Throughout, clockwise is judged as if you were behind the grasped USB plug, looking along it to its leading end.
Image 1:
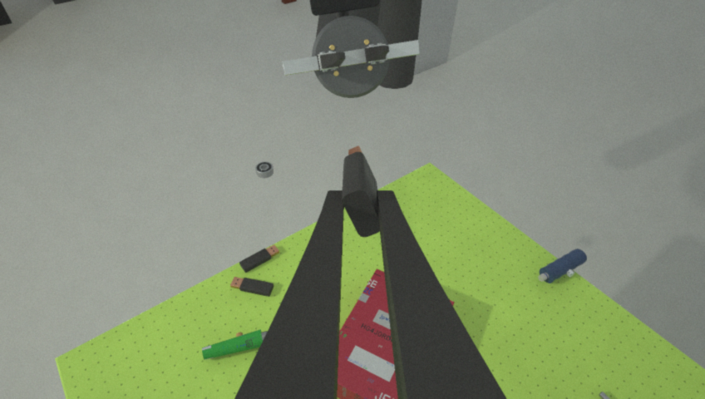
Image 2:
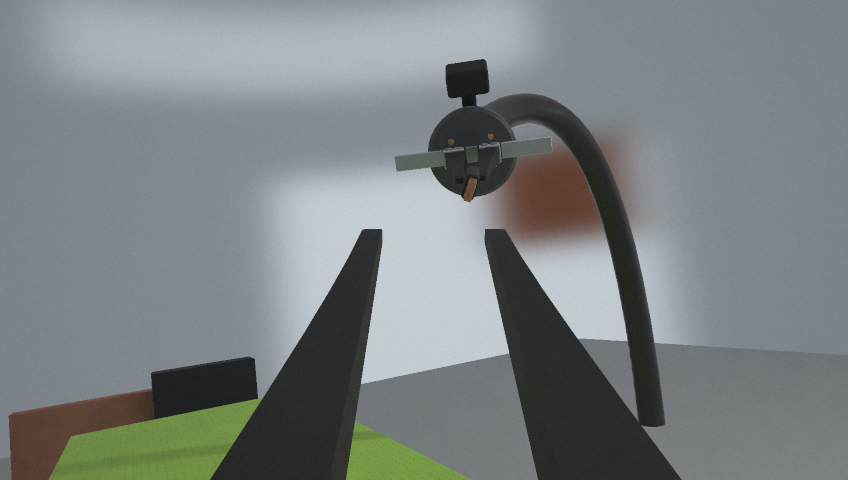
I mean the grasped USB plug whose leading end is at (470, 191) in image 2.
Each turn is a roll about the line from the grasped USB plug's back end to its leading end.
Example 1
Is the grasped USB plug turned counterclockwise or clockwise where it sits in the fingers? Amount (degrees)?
counterclockwise, 24.4°
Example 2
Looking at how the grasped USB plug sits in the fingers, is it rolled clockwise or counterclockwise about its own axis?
counterclockwise
